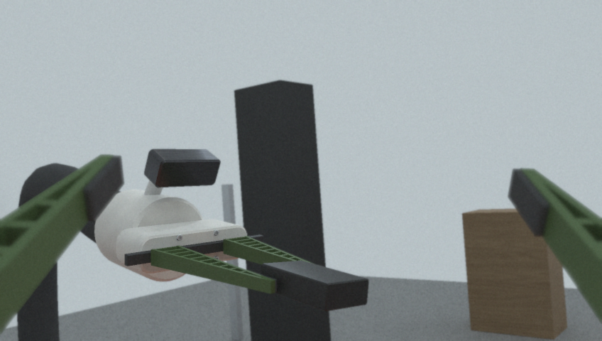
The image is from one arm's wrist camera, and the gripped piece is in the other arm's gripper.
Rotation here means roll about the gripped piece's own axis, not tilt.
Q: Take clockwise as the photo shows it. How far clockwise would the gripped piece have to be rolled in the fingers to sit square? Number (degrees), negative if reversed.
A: -5

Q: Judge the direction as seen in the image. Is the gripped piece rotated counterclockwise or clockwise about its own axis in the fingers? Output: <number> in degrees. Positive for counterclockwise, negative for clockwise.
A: -5

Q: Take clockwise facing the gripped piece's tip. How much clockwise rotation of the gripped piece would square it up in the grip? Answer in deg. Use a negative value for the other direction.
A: -5
